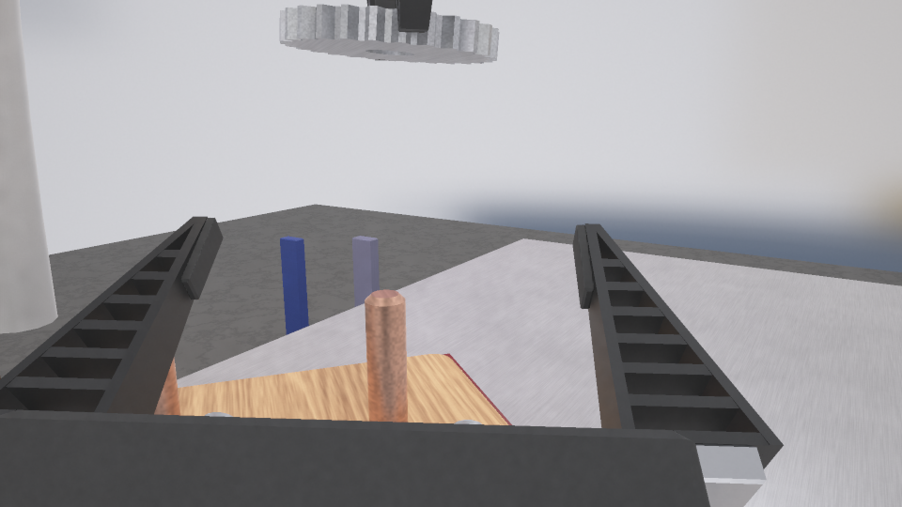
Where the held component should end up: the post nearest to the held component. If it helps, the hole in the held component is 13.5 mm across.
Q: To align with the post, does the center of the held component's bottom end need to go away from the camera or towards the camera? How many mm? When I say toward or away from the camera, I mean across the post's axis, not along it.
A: 7.1 mm away
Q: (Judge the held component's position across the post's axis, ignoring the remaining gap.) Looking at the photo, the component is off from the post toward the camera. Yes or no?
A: Yes
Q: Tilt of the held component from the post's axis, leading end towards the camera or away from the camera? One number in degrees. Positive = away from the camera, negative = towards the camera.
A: -1
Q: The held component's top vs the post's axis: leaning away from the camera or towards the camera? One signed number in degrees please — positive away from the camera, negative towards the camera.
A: 1
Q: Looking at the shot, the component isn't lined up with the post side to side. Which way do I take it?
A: Left
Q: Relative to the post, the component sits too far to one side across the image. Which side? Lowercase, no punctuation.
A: right
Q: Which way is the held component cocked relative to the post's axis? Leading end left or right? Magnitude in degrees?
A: 4 degrees left
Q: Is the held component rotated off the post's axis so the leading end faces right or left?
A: Left
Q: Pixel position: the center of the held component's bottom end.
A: (390, 52)
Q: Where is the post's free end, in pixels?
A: (385, 293)
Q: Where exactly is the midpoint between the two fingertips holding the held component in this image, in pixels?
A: (396, 47)
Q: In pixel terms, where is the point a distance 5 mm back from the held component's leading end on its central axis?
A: (391, 33)
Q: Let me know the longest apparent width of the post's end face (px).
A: 28
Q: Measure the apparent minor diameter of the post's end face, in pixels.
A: 8
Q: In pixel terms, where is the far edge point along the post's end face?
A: (385, 289)
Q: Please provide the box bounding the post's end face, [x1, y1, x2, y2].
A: [370, 289, 398, 298]
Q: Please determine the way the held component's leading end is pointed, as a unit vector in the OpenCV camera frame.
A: [-0.07, 0.97, 0.22]
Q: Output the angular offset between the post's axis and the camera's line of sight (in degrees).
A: 73
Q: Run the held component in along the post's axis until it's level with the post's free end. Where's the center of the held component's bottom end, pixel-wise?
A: (395, 300)
